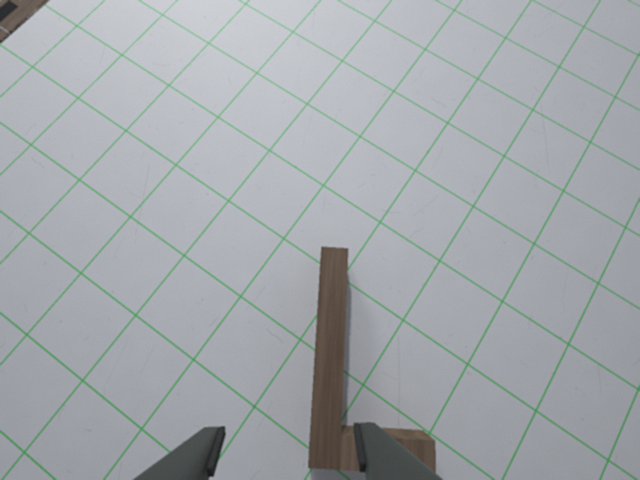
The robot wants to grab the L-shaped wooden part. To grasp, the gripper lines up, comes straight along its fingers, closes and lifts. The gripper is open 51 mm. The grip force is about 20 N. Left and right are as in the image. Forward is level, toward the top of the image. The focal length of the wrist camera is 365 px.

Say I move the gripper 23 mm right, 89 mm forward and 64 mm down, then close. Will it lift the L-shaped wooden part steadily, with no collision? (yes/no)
yes

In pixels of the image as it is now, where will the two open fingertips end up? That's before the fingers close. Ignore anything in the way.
(294, 250) and (375, 248)

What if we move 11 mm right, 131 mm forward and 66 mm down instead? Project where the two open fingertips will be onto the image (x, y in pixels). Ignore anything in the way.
(277, 190) and (354, 188)

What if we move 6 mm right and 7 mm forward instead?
(240, 410) and (366, 407)

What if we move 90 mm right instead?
(450, 428) and (575, 425)

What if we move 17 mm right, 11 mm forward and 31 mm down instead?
(276, 390) and (379, 387)

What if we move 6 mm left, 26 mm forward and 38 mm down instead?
(233, 357) and (332, 355)

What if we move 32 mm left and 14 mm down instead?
(159, 422) and (277, 419)

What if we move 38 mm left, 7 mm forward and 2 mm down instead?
(135, 410) and (260, 407)
